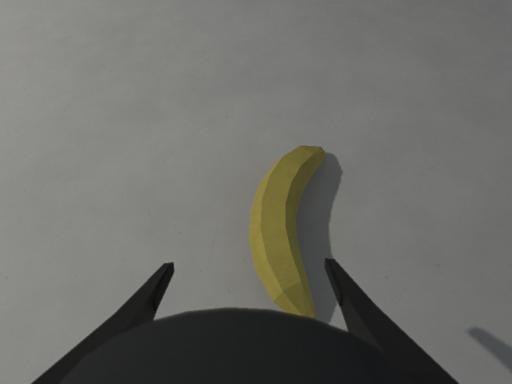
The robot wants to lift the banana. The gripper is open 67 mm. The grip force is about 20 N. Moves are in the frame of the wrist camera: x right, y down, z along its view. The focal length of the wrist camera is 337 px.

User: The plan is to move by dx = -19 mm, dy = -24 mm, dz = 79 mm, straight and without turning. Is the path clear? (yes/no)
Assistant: no

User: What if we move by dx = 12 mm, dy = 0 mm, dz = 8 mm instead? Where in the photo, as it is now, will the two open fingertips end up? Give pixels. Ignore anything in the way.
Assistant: (202, 262) and (345, 259)

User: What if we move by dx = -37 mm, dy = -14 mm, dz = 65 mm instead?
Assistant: (141, 222) and (246, 220)

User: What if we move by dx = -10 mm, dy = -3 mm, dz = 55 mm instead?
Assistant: (178, 241) and (288, 238)
